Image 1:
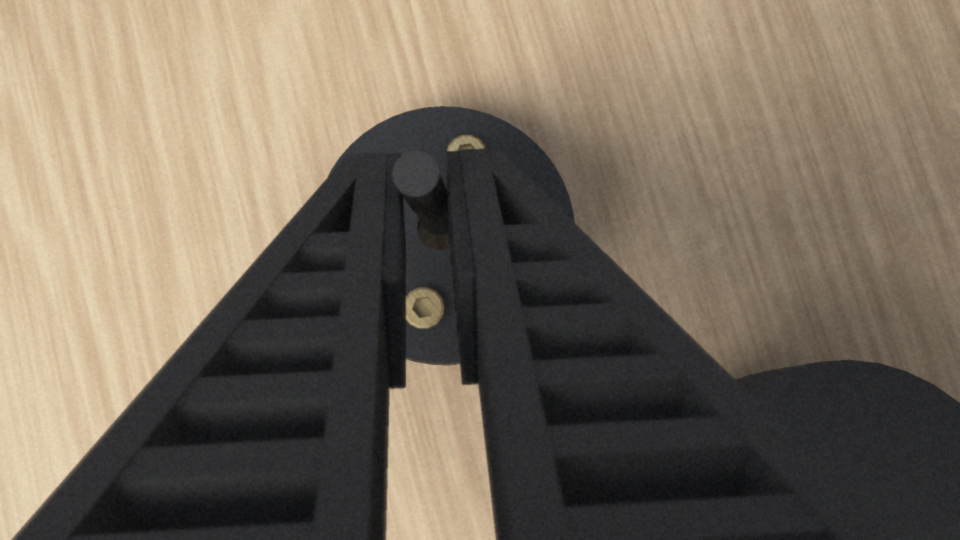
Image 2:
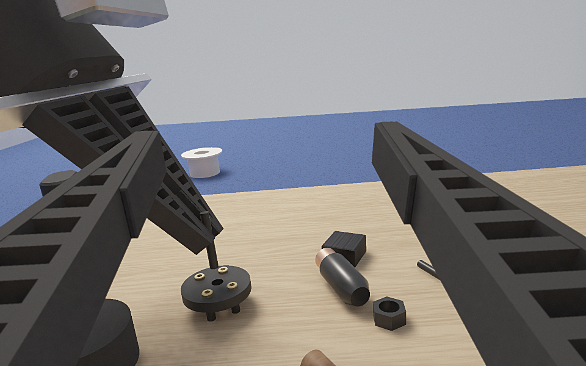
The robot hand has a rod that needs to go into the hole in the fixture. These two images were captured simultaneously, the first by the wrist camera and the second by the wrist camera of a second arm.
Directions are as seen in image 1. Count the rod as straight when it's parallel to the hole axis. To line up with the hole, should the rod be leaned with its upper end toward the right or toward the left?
Its upper end should be leaned toward the right.

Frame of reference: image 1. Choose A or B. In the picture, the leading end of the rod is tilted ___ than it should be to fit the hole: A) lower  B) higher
B

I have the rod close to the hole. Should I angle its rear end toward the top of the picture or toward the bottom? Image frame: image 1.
Top

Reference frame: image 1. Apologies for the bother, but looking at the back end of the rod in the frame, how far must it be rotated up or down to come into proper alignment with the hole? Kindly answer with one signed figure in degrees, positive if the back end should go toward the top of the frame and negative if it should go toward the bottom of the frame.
+4.1°
